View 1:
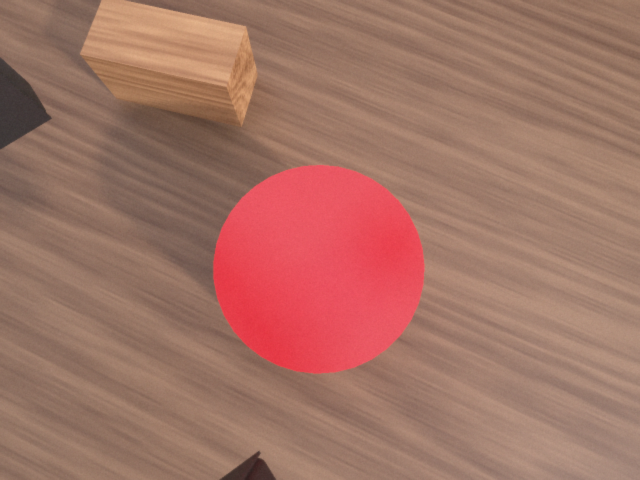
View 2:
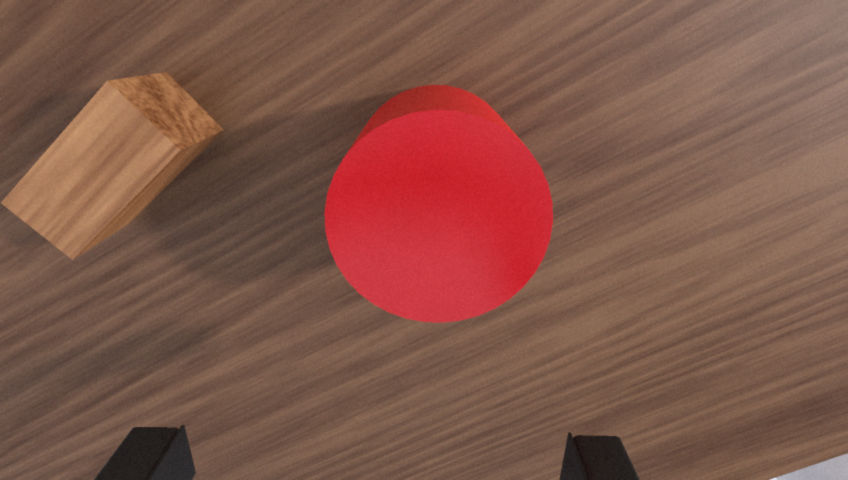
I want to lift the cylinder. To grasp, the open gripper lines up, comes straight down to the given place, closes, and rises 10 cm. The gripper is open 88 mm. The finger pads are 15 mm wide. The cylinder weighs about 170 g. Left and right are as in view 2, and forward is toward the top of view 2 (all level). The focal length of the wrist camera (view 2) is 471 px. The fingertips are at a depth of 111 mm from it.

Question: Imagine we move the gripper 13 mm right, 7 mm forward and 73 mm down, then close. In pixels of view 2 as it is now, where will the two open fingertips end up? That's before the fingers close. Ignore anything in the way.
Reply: (311, 275) and (547, 280)

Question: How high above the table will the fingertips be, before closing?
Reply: 28 mm

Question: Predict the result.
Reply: It slips out as the fingers close.

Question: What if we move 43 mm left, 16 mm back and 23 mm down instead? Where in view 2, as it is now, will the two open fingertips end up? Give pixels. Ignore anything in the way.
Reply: (92, 425) and (391, 431)

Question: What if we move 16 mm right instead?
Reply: (256, 449) and (630, 456)

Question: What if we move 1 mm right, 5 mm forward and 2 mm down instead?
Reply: (194, 424) and (567, 432)
